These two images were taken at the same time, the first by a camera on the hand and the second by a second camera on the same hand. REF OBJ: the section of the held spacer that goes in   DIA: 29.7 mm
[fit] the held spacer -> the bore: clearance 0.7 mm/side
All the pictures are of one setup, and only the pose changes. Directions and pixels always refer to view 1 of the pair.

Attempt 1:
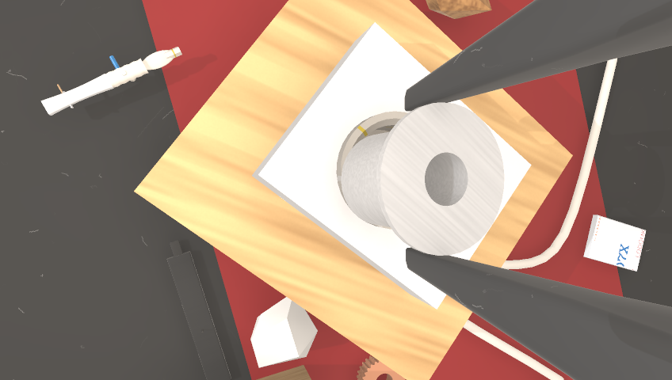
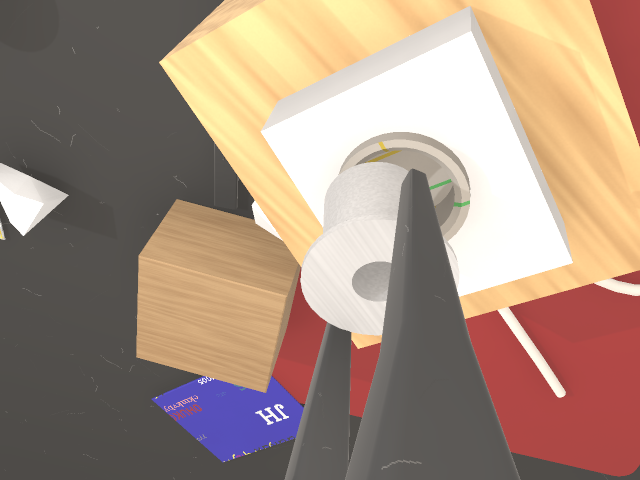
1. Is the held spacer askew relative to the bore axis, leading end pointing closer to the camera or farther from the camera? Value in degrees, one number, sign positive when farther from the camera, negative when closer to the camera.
-9.3
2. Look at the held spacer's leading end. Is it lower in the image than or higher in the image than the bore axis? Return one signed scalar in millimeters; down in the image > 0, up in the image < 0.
2.9
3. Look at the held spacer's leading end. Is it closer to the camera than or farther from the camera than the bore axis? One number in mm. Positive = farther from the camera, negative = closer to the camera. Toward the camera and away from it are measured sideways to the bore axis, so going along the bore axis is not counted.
-6.8
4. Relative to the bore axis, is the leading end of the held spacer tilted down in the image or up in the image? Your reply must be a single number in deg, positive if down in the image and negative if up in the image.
-0.4
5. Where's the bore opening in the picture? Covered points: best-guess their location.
(397, 170)
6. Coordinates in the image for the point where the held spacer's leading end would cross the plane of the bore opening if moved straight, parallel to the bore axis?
(378, 179)

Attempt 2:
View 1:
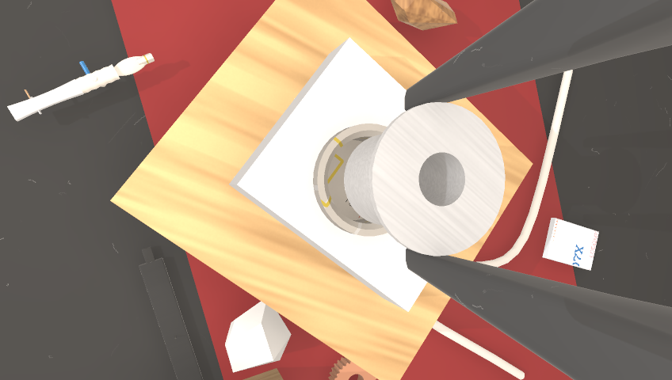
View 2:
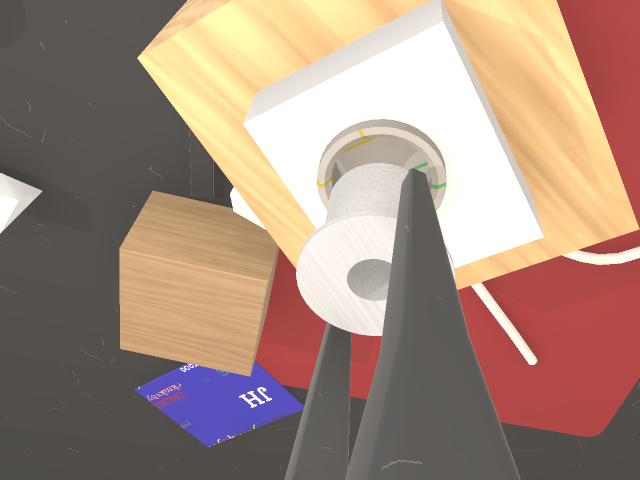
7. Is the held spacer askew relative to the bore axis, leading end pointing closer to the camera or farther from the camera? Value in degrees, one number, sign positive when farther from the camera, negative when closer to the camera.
0.0
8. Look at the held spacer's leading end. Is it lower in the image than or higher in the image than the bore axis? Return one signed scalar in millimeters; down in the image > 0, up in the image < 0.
0.0
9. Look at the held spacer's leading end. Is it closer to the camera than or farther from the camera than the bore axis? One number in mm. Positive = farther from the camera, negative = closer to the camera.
0.0
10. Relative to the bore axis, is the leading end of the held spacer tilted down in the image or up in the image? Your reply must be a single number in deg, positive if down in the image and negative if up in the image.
0.0
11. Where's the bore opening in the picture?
(371, 180)
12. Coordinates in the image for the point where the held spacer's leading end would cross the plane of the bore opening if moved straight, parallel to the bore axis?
(371, 180)
